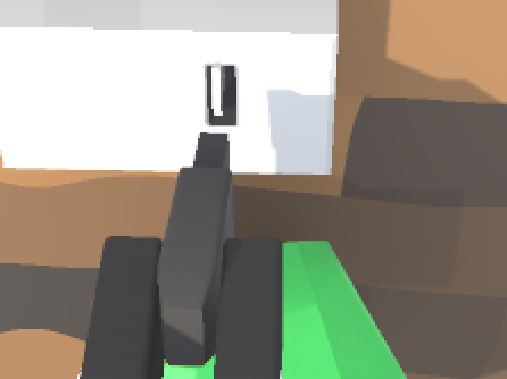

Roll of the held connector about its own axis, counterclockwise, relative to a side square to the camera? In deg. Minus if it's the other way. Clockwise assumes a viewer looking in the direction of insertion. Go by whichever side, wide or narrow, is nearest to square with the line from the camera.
10
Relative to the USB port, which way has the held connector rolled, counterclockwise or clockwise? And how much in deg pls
Counterclockwise, 1°
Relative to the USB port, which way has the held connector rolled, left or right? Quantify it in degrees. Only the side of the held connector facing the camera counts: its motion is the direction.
Left, 1°
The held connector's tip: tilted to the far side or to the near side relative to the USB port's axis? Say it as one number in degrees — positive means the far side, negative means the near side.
8
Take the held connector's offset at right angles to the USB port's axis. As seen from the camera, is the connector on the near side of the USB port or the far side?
near
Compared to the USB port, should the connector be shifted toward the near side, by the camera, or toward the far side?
Toward the far side, 2.9 mm.
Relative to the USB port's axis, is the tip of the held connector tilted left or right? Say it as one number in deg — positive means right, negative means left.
3
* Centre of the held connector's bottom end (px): (215, 165)
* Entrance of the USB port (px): (221, 95)
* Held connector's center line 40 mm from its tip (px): (185, 330)
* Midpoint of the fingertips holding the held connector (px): (196, 277)
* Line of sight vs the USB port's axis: 37°
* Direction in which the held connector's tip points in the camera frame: [0.04, -0.59, 0.81]
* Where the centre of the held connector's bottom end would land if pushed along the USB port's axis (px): (222, 81)
